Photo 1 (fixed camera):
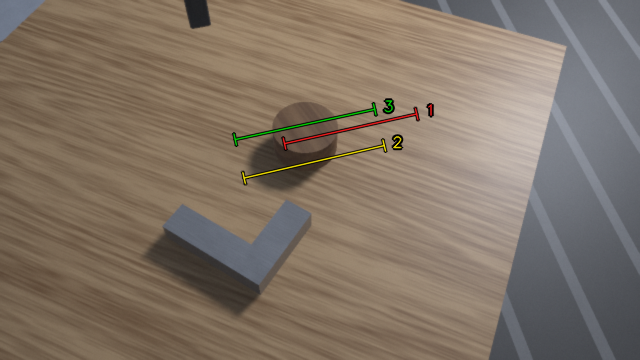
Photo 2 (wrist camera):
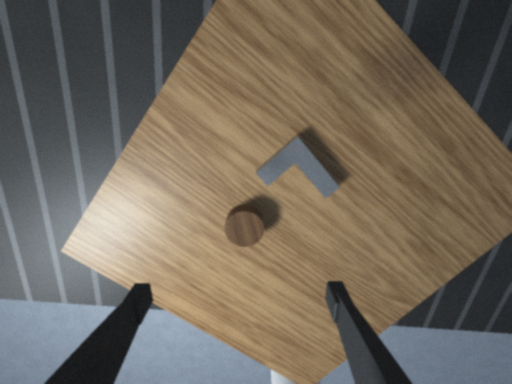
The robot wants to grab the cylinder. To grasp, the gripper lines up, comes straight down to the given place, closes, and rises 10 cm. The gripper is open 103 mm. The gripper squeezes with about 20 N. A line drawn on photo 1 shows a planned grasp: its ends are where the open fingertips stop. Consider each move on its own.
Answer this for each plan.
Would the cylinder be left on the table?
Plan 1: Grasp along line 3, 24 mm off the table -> Yes.
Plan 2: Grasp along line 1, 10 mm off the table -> Yes.
